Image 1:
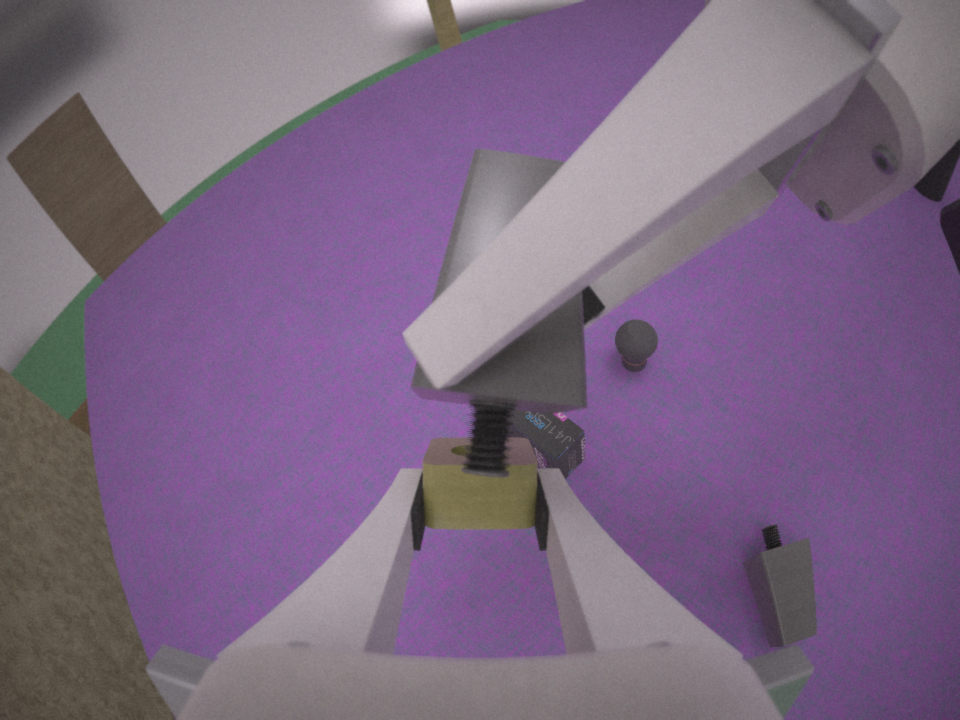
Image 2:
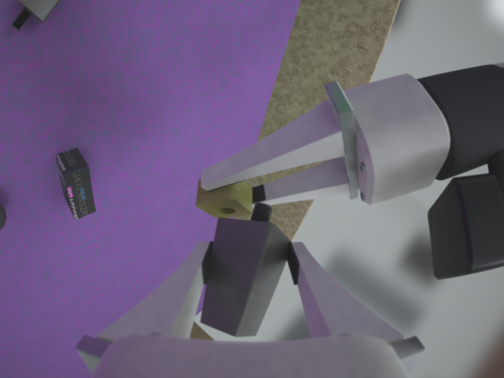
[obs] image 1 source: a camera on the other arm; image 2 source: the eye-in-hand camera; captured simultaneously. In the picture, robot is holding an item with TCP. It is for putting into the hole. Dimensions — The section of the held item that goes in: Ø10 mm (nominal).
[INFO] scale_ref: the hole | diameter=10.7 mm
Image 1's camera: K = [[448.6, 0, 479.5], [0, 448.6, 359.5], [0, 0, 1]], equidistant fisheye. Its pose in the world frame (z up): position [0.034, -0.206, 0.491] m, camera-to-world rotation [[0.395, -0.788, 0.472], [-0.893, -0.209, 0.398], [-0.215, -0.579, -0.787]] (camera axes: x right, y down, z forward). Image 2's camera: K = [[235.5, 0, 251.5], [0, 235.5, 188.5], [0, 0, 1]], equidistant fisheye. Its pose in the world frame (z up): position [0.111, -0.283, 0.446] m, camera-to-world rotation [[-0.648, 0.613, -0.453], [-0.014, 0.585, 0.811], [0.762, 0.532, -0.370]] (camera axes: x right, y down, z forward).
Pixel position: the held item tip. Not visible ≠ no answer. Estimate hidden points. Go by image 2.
(263, 206)
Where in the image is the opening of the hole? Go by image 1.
(472, 450)
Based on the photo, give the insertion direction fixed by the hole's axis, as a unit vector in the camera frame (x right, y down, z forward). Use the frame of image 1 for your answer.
[0.00, 1.00, 0.08]
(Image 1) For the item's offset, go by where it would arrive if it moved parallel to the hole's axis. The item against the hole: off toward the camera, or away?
toward the camera
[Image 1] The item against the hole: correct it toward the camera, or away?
away
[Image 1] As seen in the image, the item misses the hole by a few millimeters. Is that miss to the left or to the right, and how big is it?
To the right, 2.8 mm
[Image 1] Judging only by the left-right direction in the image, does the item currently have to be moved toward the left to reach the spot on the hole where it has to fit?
Yes
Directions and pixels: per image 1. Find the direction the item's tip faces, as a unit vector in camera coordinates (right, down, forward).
[-0.11, 0.98, -0.16]
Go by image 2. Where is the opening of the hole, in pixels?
(226, 210)
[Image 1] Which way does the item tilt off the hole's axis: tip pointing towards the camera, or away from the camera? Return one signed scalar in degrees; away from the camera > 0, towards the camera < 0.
-14
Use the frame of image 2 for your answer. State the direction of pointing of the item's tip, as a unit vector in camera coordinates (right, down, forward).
[0.26, -0.87, 0.42]
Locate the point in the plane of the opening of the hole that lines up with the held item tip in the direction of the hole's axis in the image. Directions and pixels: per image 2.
(263, 202)
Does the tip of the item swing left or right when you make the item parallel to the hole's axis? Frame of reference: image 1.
Right
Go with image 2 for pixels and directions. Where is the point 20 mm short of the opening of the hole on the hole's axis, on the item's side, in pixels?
(225, 244)
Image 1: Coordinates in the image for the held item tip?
(485, 474)
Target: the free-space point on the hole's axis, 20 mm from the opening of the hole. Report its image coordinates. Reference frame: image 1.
(472, 370)
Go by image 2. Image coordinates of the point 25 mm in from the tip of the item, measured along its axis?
(251, 252)
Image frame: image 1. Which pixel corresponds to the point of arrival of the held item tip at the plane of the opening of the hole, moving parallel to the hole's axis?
(485, 483)
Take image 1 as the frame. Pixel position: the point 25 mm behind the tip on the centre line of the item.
(499, 349)
